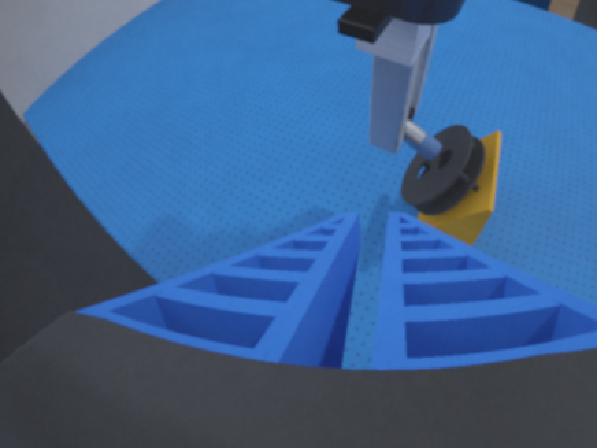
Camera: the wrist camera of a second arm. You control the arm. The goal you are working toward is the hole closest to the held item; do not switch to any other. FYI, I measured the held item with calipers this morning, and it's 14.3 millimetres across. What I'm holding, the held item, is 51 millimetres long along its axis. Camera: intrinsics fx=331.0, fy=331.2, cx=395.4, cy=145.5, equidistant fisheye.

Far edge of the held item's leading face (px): x=432, y=149
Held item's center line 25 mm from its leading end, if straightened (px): x=409, y=130
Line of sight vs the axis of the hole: 62 degrees
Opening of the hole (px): x=443, y=159
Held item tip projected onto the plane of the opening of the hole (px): x=443, y=159
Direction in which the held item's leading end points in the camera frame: [0.78, 0.56, 0.27]
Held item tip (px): x=435, y=152
